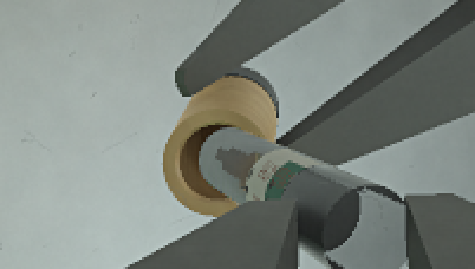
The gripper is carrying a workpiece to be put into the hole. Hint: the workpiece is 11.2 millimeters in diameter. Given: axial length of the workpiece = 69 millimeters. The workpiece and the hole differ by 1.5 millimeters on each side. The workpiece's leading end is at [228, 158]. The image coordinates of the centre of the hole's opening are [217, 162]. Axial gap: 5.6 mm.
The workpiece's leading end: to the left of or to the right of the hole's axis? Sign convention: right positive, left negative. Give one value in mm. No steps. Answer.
1.7
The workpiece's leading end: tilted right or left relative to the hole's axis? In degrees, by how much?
15 degrees left
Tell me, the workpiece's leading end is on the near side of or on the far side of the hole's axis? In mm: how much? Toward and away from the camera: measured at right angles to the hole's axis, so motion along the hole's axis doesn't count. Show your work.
Leading end at [228, 158], hole at [217, 162]
Gap along the axis ≈ 5.6 mm
Pushed straight in, it lands at [230, 150]
Its miss has a component of 16.3 px to the near side
Scale that way ≈ 5.34 px/mm
Offset = 16.3 / 5.34 = 3.1 mm
Answer: 3.1 mm to the near side
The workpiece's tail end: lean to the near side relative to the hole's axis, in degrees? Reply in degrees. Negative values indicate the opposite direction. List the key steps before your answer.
Leading end at [228, 158]
50 mm back along its center line: [316, 206]
If it were straight, that would be at [196, 265]
The difference has a component of 83.6 px to the near side
At about 7.61 px/mm, that's 83.6 / 7.61 = 11.0 mm
Its tail end leans asin(11.0 / 50) = 13° that way, so its leading end points to the far side
Answer: 13
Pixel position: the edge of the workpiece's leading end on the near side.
[235, 130]
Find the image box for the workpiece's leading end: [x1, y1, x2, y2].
[200, 130, 255, 186]
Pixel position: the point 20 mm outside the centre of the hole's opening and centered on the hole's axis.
[205, 196]
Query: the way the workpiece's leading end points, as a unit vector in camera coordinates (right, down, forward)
[-0.34, 0.10, 0.94]
